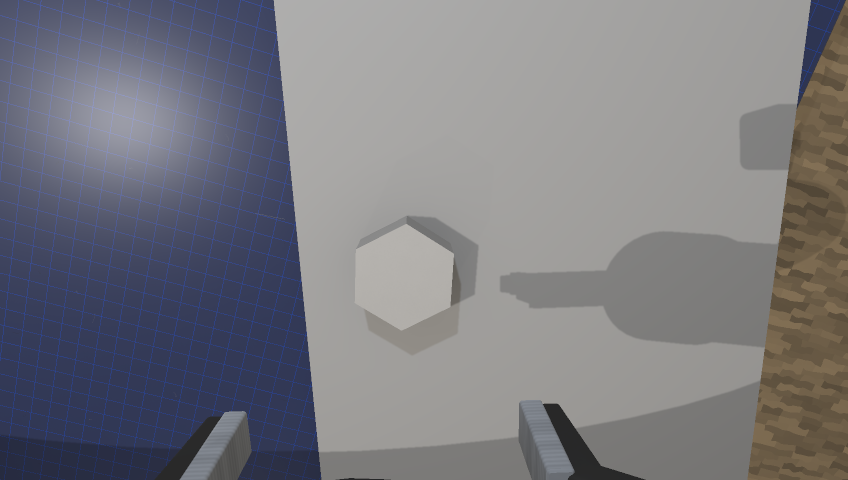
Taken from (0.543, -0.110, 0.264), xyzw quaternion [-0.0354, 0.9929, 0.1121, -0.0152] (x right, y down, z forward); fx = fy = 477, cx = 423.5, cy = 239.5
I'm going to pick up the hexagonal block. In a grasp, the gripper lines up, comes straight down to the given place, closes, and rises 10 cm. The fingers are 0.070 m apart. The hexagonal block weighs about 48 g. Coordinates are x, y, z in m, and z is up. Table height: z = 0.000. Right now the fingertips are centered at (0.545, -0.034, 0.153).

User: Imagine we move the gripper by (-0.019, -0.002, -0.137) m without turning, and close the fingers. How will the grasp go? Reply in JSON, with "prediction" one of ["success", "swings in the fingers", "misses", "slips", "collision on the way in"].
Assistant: {"prediction": "collision on the way in"}

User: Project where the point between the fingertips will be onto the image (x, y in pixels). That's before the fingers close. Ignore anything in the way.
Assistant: (435, 271)

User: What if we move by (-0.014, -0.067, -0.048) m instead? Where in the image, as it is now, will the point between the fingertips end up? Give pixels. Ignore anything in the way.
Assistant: (445, 160)

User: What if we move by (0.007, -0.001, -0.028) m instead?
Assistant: (367, 370)

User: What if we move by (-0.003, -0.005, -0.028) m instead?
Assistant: (400, 358)

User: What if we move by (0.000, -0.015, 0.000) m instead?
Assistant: (387, 374)
